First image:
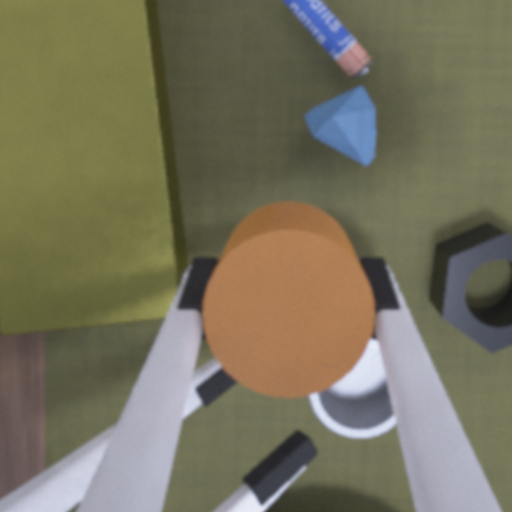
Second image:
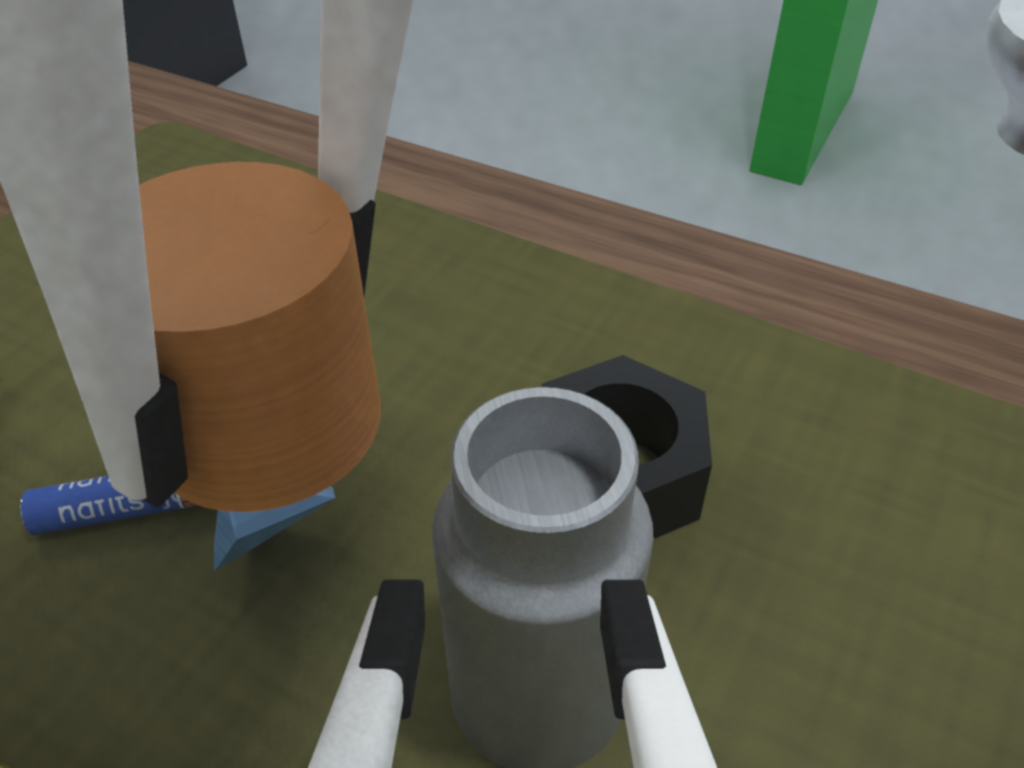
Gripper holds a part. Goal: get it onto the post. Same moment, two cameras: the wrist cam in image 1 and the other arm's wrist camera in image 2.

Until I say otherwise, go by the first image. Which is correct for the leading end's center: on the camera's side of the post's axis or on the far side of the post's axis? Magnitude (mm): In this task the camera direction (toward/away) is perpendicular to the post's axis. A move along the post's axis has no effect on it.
37 mm to the camera's side
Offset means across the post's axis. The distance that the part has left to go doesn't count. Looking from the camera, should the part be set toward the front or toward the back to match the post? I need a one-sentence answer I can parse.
It should be set toward the back.
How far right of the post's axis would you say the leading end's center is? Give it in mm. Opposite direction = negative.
-13
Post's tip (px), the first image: (360, 388)
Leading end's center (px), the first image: (288, 266)
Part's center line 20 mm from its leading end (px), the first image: (288, 293)
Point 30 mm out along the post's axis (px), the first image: (379, 460)
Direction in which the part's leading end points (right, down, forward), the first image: [0.00, -0.05, 1.00]
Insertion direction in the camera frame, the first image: [0.00, -0.05, 1.00]
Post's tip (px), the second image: (544, 452)
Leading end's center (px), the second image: (266, 420)
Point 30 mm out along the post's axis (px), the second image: (548, 297)
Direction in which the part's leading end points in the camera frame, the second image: [0.01, 0.70, 0.71]
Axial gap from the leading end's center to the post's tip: 8 mm
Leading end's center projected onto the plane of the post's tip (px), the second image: (276, 454)
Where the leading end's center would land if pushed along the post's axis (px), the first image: (288, 258)
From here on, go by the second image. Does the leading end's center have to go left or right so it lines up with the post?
Right
